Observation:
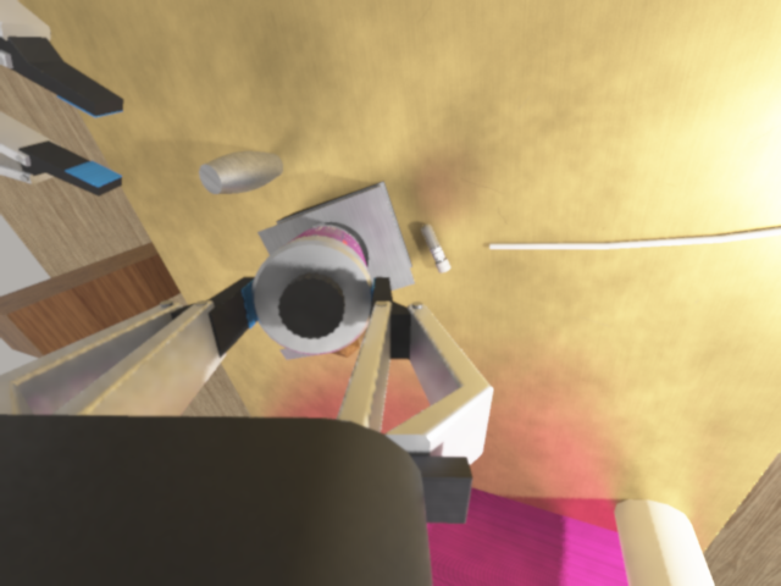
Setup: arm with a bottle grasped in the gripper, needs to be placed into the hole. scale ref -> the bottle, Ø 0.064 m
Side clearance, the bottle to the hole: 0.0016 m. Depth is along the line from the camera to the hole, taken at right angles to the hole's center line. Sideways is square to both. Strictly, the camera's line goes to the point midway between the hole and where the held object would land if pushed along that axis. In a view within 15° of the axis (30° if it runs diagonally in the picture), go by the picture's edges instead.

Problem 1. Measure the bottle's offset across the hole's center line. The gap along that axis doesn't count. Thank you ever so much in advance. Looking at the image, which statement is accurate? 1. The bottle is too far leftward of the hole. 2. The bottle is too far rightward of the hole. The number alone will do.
1

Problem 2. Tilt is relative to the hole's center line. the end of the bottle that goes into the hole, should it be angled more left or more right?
right

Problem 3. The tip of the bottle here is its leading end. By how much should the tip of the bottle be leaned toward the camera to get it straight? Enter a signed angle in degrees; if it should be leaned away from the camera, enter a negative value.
11°

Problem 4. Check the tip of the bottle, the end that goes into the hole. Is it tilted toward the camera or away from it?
Away from it

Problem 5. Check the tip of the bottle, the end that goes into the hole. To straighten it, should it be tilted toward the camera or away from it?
Toward the camera
